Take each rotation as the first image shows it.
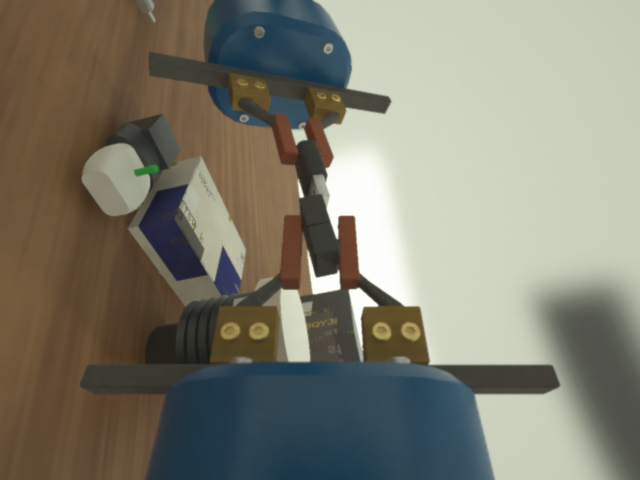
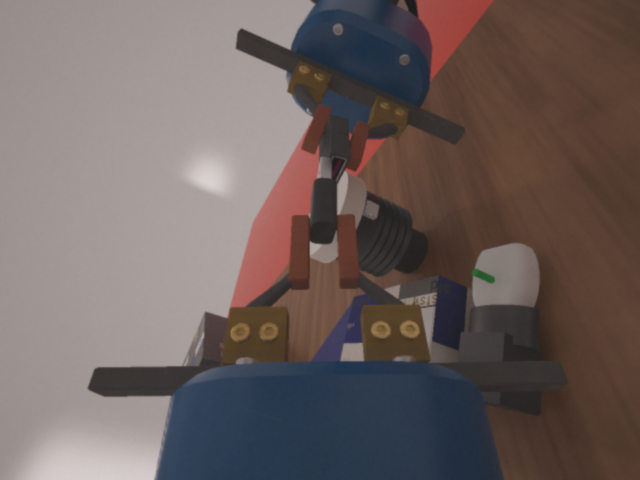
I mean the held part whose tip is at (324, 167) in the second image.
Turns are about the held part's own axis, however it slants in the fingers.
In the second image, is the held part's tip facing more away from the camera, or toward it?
away

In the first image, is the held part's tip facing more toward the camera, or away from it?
toward

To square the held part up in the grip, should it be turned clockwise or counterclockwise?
clockwise

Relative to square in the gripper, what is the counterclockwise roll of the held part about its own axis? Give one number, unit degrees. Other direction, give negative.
8
